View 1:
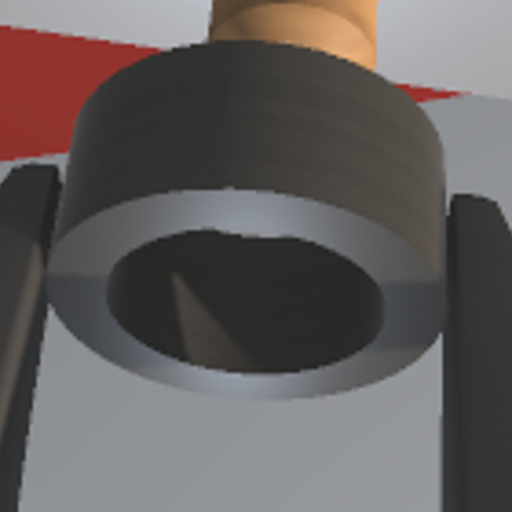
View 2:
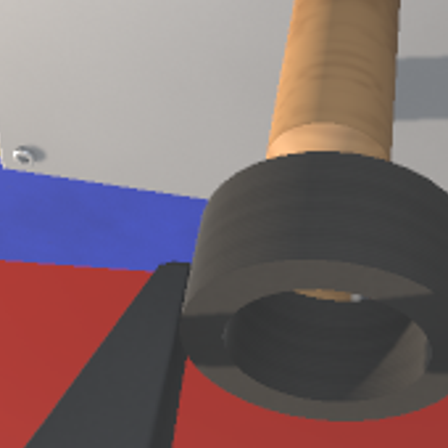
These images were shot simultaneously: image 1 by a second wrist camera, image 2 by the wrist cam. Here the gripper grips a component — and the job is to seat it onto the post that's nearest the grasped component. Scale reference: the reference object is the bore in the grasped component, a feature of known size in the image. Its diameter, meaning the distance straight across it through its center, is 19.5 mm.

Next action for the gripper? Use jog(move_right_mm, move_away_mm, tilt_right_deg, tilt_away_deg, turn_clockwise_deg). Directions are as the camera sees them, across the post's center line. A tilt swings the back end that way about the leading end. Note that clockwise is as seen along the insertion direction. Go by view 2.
jog(-1.8, 0.0, 0, 0, 0)
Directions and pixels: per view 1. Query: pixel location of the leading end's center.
[257, 163]
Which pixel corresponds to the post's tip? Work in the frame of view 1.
[288, 81]
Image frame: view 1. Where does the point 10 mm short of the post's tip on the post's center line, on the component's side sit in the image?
[280, 184]
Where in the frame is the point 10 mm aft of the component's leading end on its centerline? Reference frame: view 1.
[247, 276]
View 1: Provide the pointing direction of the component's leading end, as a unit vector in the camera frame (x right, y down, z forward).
[0.04, -0.75, 0.66]
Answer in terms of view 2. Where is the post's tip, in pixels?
[326, 181]
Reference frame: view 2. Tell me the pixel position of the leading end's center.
[337, 244]
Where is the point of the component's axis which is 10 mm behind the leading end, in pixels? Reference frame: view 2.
[328, 328]
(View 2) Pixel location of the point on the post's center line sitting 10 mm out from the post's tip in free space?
[317, 256]
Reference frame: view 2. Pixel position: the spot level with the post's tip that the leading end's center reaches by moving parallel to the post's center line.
[343, 183]
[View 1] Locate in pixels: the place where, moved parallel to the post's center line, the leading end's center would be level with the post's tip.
[265, 79]
